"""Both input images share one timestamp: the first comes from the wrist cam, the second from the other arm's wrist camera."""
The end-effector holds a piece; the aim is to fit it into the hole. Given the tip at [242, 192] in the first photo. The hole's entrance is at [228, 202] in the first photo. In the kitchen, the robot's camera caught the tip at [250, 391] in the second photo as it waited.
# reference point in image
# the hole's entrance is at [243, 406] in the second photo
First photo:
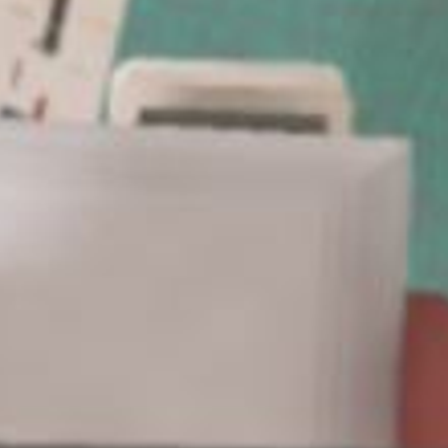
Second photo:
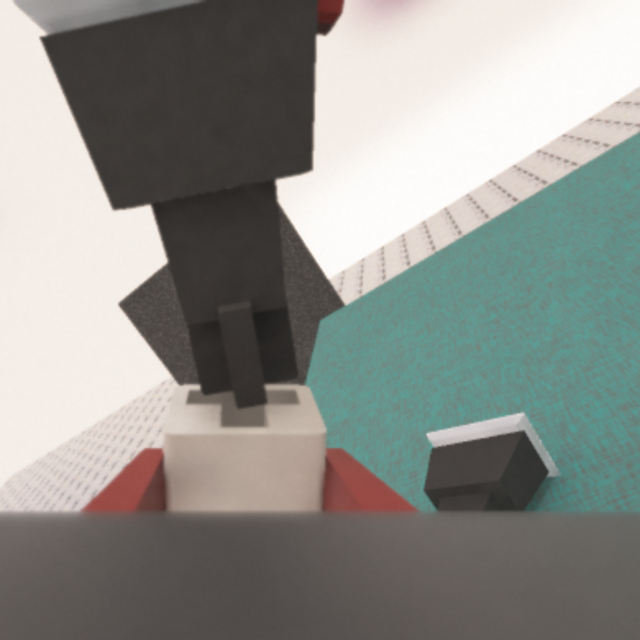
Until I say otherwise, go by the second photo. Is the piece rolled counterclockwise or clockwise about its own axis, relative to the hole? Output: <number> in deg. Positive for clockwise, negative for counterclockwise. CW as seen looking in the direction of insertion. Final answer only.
0.0
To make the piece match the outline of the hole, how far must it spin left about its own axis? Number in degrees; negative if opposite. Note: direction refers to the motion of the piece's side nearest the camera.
0.0
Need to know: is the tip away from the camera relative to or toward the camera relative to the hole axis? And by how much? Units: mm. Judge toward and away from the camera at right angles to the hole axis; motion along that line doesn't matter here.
2 mm away
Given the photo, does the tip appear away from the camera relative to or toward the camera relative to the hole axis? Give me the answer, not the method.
Away
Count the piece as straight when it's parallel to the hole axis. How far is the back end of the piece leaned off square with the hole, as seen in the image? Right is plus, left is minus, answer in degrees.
-10.7°
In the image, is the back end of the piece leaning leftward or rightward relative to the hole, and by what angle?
Leftward, 10.7°
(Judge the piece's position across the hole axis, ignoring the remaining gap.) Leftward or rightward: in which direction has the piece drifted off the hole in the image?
Rightward
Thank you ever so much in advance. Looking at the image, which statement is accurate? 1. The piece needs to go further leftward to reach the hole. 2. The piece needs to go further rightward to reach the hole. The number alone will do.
1
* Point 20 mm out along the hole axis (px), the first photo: [232, 228]
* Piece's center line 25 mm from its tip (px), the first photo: [214, 220]
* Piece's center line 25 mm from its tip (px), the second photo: [232, 293]
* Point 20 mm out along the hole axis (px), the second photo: [243, 327]
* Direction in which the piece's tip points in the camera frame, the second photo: [0.19, 0.94, 0.29]
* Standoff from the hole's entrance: 3 mm
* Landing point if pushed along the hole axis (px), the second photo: [250, 403]
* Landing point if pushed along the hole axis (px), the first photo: [241, 188]
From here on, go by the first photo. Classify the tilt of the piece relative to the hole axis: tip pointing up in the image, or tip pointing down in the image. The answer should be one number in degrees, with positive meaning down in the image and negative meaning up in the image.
+0.8
